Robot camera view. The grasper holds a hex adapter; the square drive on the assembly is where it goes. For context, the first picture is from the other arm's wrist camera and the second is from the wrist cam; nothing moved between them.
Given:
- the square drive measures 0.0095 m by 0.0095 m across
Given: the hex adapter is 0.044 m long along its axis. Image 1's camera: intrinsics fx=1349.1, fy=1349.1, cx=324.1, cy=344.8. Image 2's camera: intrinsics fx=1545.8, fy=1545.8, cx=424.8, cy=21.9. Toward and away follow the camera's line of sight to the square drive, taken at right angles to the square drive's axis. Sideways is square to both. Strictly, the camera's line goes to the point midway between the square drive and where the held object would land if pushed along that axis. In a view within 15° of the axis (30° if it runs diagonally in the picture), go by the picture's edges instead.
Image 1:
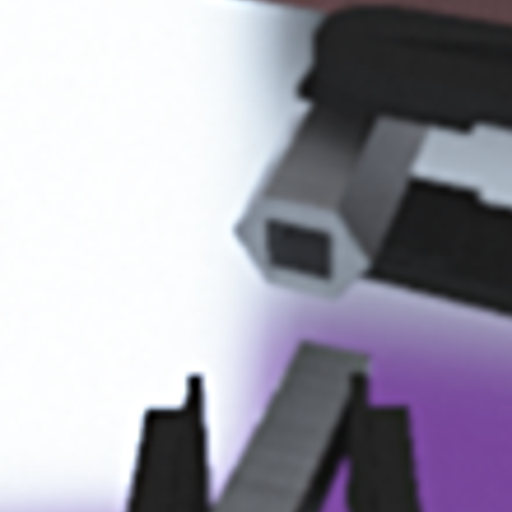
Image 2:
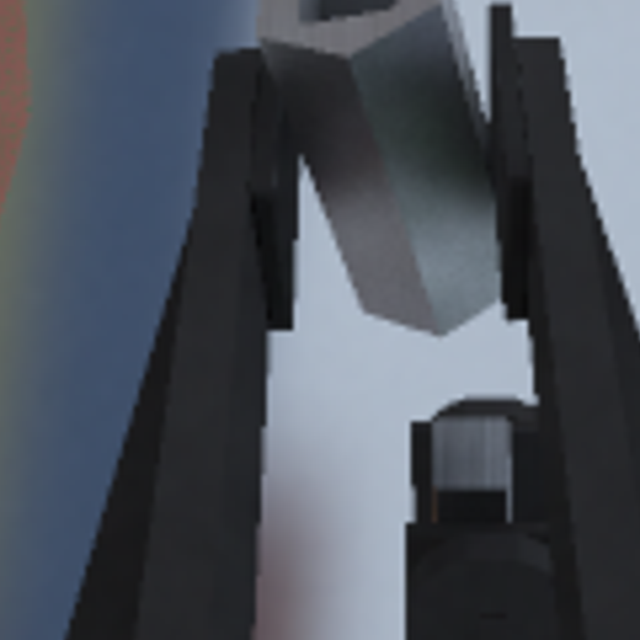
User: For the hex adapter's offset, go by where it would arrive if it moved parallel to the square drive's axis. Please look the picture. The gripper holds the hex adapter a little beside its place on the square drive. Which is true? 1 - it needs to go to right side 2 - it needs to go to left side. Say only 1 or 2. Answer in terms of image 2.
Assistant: 1
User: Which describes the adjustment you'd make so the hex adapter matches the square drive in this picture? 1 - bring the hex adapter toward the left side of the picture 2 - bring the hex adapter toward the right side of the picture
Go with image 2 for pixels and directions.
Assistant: 2
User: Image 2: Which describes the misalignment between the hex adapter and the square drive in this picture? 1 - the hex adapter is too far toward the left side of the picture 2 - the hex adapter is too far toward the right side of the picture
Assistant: 1
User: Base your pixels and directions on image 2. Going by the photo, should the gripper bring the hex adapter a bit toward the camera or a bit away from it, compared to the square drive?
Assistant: A bit toward the camera, 11.6 mm.
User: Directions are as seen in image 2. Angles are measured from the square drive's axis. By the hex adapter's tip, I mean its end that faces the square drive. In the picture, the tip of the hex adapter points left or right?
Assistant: right
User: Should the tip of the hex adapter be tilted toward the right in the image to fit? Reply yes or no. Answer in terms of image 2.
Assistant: no
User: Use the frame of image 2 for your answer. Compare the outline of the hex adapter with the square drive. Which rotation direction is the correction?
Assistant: Clockwise
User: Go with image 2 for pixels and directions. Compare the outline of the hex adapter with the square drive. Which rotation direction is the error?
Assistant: Counterclockwise
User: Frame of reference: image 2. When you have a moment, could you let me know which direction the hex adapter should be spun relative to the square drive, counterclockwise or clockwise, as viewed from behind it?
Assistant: Clockwise
